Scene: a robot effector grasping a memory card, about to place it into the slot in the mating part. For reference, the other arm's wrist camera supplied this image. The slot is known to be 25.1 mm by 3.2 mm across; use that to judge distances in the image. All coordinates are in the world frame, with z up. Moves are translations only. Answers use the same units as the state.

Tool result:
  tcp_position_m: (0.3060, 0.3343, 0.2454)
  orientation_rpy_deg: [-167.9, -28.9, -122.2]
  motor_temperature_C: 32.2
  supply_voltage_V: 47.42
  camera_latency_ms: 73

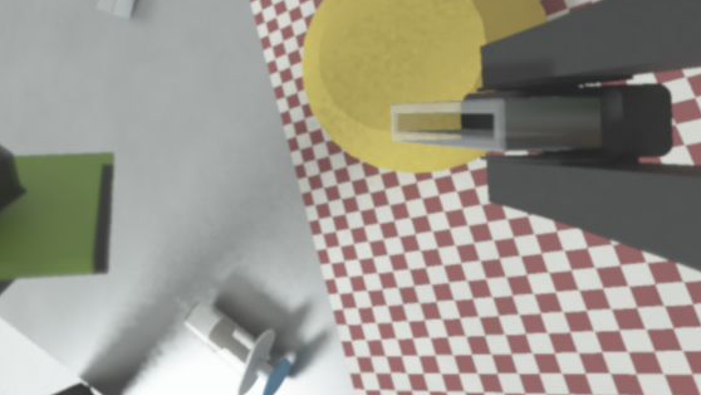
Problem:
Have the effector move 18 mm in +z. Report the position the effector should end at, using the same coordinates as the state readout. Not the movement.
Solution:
(0.3060, 0.3343, 0.2634)

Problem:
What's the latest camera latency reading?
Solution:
73 ms
